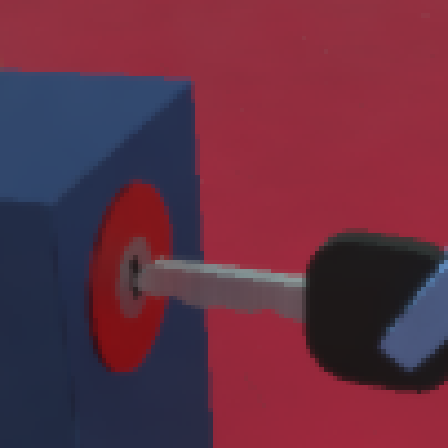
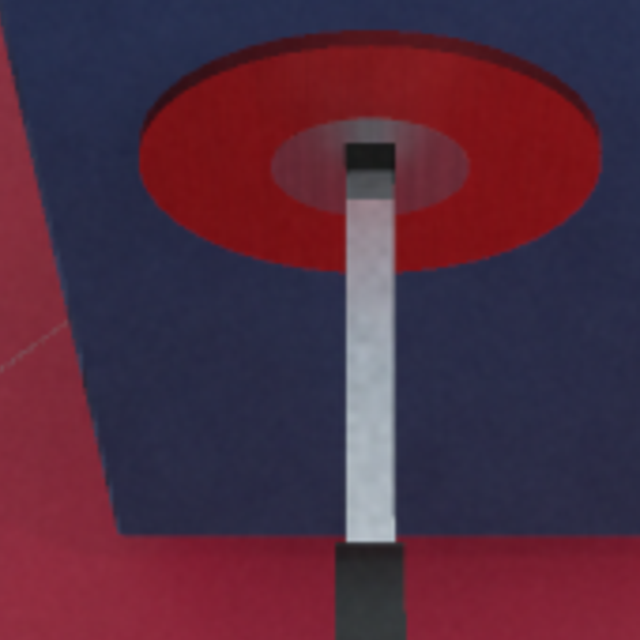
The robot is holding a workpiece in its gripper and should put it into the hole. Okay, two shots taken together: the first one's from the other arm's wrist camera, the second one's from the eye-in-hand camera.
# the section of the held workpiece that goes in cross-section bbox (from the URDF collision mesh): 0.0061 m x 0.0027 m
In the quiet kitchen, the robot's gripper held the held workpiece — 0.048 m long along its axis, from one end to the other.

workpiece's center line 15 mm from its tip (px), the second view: (370, 404)
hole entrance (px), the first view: (135, 278)
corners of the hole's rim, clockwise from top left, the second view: (345, 142), (395, 142), (394, 193), (345, 193)
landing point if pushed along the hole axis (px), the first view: (135, 278)
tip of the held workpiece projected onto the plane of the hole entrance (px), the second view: (370, 168)
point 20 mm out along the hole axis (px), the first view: (264, 295)
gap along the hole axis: 1 mm
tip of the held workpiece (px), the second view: (370, 179)
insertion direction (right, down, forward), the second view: [0.00, -0.92, 0.40]
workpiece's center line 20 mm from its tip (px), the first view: (269, 295)
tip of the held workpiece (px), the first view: (139, 278)
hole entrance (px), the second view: (370, 168)
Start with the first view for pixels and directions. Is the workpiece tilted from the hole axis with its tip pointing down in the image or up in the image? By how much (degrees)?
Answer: 0°
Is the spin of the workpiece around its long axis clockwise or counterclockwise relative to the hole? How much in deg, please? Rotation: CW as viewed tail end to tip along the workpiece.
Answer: 0°
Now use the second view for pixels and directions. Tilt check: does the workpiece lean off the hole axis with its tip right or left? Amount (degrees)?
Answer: 0°
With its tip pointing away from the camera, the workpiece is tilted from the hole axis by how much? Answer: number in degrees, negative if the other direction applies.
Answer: 0
